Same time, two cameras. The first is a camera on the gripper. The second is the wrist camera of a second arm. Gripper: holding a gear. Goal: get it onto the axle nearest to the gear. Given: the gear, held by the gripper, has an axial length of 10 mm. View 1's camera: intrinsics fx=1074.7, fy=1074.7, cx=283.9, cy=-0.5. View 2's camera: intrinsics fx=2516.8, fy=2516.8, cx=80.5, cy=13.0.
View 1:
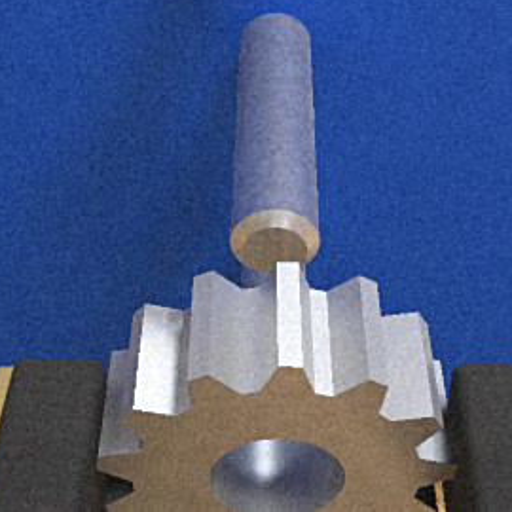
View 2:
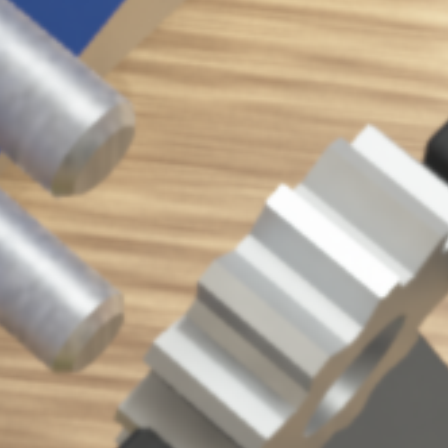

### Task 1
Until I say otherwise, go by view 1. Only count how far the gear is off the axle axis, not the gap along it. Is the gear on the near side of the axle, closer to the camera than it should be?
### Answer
No
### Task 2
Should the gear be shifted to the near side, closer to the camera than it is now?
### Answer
Yes
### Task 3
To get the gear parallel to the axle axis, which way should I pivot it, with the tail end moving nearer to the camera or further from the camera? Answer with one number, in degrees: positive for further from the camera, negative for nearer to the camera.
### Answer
-1
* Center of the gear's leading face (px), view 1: (275, 375)
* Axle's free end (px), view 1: (274, 251)
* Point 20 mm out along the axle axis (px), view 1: (274, 436)
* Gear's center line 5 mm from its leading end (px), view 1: (276, 427)
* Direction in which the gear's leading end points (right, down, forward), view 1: [-0.02, -0.56, 0.82]
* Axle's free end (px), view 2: (104, 160)
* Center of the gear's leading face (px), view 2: (248, 286)
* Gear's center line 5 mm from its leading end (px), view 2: (303, 332)
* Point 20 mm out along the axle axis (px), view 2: (319, 342)
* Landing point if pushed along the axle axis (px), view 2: (105, 165)
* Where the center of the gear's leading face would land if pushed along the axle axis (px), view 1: (275, 257)
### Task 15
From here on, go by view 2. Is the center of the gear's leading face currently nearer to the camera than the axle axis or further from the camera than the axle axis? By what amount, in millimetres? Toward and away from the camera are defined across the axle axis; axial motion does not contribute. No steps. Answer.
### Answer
Further, 1 mm
